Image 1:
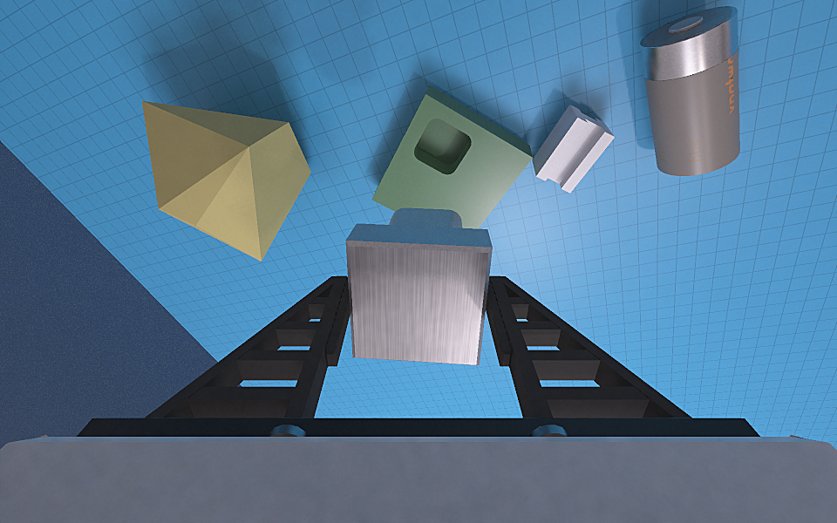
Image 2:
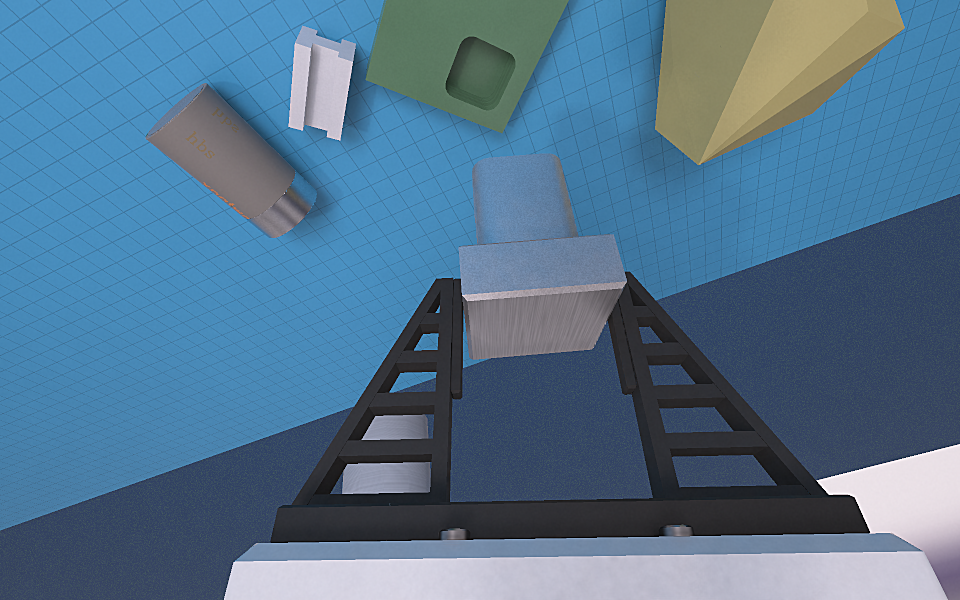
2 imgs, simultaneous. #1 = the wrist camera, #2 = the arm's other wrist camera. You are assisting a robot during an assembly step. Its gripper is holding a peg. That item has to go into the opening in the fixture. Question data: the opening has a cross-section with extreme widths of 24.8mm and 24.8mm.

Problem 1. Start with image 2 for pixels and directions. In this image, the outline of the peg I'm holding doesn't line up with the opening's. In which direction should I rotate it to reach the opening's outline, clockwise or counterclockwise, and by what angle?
Clockwise, 28°.

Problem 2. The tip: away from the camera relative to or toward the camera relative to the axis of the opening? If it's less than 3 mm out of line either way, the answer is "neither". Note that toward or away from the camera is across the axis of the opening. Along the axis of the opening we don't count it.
neither

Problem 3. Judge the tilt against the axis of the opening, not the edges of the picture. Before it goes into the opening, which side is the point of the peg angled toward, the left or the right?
It's angled toward the right.

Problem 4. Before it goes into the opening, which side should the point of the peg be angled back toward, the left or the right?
It should be angled back toward the left.

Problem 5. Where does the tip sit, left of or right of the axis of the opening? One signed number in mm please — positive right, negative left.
-1

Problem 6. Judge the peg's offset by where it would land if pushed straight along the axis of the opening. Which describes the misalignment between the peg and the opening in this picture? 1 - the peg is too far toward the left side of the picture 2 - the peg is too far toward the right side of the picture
1

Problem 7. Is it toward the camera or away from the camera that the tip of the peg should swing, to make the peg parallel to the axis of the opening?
Away

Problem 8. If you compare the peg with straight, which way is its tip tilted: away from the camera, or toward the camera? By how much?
Toward the camera, 12 degrees

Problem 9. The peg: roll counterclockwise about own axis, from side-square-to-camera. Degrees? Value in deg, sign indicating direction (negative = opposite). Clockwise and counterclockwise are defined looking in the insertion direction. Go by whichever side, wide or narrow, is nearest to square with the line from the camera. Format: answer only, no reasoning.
-9

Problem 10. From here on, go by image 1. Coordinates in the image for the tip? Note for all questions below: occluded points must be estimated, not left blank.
[425, 242]

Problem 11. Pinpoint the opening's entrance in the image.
[442, 147]

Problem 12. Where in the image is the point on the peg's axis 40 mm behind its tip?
[417, 299]

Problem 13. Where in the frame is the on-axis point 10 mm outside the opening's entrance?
[440, 155]

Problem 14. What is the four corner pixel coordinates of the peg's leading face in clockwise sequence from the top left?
[391, 207], [462, 210], [458, 274], [391, 271]

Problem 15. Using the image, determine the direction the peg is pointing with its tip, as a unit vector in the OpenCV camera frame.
[0.07, -0.42, 0.91]

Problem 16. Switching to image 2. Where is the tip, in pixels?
[515, 188]

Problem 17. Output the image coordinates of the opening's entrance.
[480, 75]

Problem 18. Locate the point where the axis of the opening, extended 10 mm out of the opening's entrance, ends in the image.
[483, 85]

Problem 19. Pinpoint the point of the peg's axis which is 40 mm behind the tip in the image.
[535, 311]

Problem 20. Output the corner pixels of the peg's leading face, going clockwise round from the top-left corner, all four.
[471, 158], [563, 151], [552, 213], [474, 219]

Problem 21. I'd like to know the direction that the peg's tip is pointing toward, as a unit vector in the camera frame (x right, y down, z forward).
[-0.08, -0.87, 0.49]

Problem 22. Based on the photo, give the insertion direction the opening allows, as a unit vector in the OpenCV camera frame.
[-0.13, -0.72, 0.68]

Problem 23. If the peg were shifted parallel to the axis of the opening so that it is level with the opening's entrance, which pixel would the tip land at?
[477, 74]

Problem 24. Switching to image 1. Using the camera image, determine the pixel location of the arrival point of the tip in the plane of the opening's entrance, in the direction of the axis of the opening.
[444, 148]
